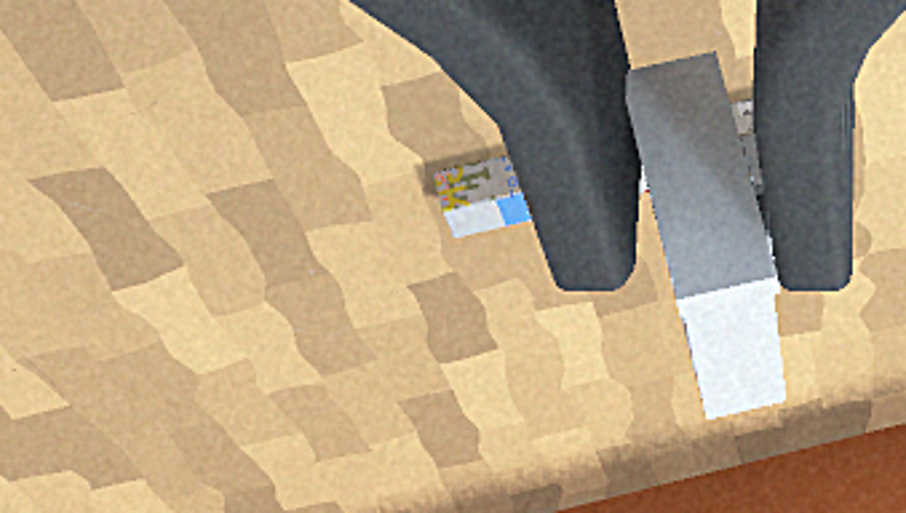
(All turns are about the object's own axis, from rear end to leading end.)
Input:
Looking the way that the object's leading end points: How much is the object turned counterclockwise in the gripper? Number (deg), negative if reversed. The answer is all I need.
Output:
15
